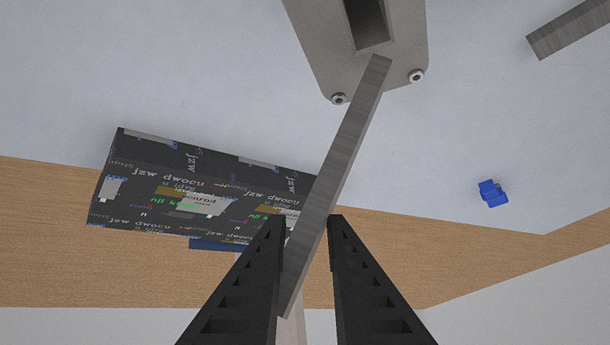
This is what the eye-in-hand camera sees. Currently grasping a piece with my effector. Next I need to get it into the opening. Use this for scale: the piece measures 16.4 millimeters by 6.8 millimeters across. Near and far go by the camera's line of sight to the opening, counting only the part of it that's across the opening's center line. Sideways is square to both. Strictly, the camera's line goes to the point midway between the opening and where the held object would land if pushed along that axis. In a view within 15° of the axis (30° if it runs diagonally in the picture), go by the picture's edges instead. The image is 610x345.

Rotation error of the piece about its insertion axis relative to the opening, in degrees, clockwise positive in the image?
+18
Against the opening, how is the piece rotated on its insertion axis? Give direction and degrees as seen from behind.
Clockwise 18°
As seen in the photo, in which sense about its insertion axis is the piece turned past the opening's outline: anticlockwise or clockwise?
clockwise
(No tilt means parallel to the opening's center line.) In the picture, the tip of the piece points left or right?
right
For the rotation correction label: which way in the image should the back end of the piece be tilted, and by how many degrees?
Right, 31°
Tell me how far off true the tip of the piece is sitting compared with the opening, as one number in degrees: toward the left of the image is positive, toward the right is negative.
-31°
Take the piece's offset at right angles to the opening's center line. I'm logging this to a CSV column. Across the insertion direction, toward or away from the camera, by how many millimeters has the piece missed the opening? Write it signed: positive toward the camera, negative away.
-15.2
